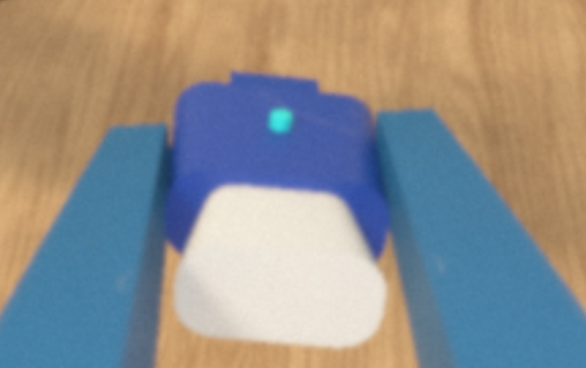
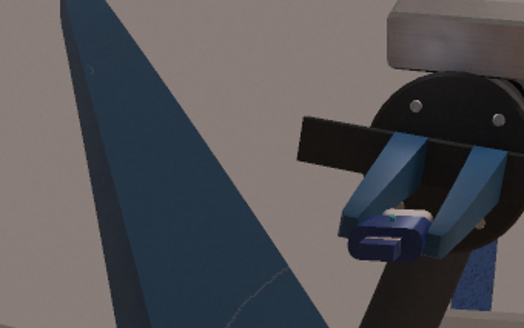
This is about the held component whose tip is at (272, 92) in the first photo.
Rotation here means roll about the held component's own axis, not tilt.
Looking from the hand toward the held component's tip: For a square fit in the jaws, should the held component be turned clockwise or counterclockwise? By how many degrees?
counterclockwise, 9.1 degrees
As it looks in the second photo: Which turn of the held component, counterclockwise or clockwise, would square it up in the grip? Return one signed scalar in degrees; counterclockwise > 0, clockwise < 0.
-9.1
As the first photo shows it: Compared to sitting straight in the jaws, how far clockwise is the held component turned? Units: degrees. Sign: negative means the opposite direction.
9.1
